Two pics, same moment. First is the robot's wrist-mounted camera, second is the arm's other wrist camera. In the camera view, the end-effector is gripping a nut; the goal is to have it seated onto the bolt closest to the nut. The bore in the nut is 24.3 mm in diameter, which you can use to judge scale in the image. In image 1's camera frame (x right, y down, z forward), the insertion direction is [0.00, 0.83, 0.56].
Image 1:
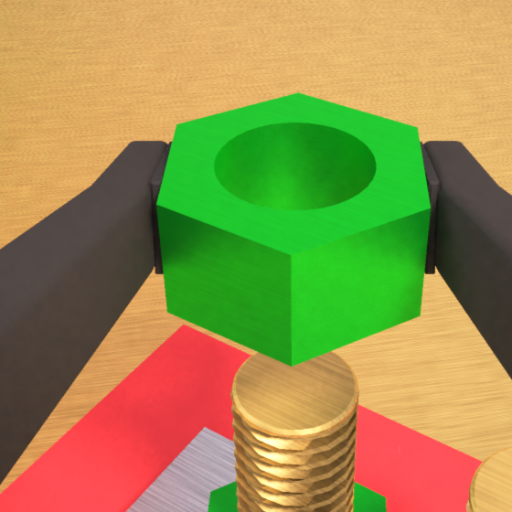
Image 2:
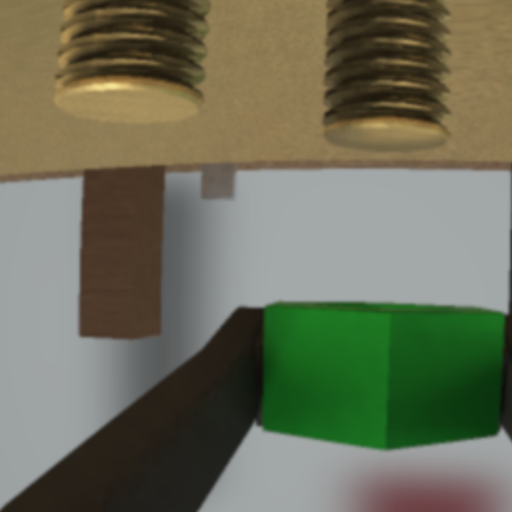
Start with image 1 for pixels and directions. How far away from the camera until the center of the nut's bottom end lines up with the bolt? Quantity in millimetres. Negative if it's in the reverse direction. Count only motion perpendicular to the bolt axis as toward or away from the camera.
4

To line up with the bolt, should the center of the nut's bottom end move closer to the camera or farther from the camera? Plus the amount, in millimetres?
farther, 4 mm

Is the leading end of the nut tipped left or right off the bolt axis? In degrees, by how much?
0°

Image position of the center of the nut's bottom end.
[295, 269]

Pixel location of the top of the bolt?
[295, 383]

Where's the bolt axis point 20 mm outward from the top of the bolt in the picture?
[295, 300]

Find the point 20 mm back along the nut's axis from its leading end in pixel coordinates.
[295, 165]

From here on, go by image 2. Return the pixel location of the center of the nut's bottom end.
[382, 305]

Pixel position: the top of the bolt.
[385, 140]

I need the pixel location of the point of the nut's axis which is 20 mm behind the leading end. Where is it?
[378, 418]

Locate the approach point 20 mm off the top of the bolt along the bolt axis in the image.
[383, 250]

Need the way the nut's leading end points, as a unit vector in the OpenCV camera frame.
[0.03, -1.00, -0.06]

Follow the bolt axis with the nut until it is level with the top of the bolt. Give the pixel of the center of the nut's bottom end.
[386, 136]

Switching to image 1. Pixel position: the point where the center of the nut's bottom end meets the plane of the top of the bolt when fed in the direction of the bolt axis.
[295, 399]

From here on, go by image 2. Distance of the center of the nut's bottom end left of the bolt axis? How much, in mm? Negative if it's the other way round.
0
